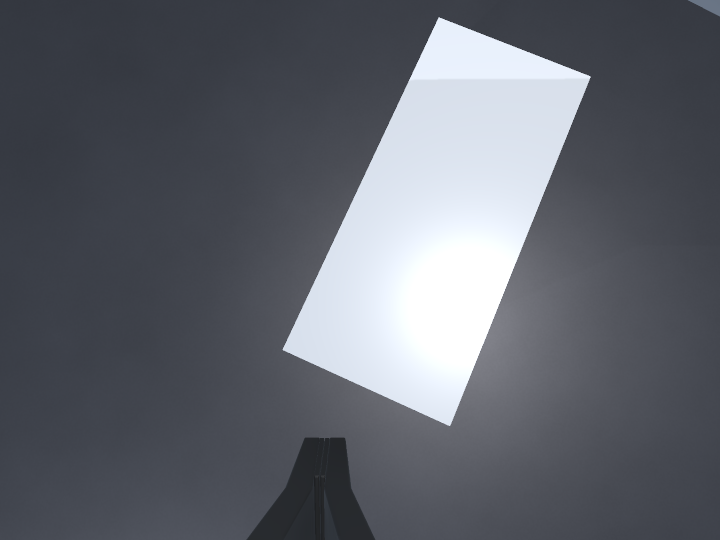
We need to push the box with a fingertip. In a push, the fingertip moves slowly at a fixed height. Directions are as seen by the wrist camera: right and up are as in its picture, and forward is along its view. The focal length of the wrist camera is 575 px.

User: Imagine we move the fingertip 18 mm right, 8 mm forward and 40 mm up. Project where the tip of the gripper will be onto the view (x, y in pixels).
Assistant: (391, 322)

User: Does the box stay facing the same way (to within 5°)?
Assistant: Yes
